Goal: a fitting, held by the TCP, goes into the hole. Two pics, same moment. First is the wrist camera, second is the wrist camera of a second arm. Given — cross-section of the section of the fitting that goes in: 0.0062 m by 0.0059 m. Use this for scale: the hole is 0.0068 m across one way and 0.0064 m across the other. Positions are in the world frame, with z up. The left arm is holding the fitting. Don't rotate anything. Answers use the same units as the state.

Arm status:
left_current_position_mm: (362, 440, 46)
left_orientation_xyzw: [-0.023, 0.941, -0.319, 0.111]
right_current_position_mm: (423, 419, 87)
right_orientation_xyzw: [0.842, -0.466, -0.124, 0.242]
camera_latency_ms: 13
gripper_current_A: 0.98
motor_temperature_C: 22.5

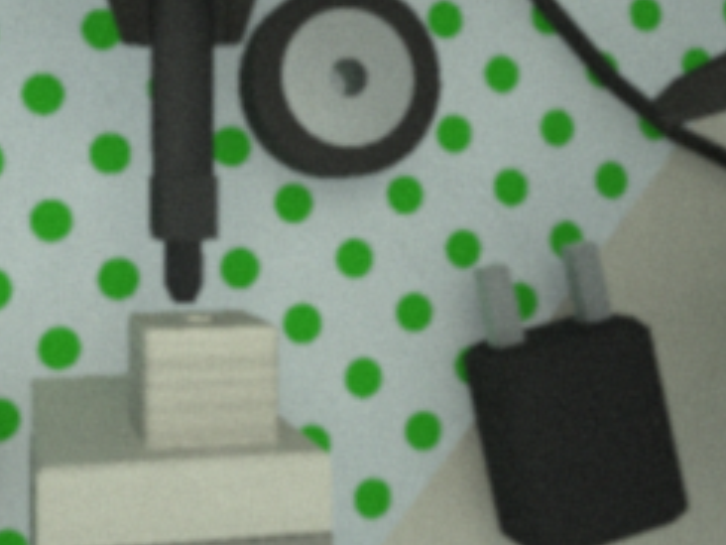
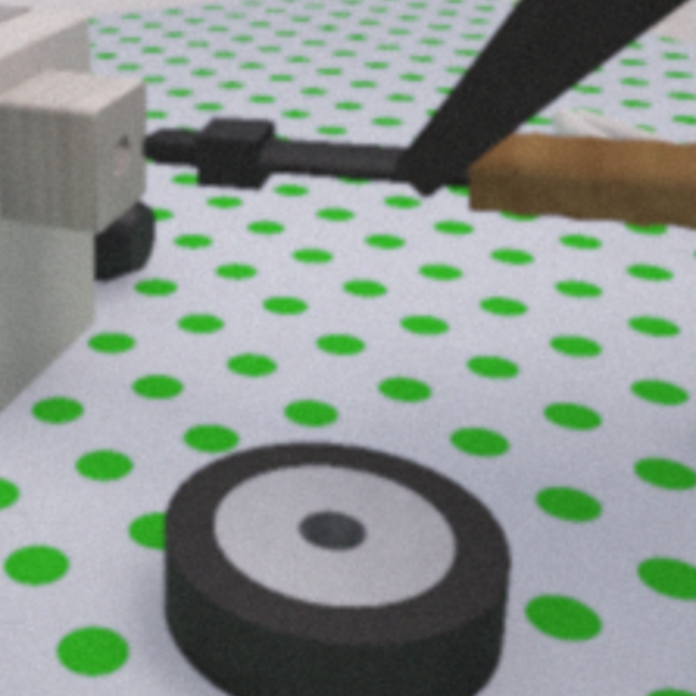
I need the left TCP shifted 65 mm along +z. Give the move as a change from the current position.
(0, 0, 65)
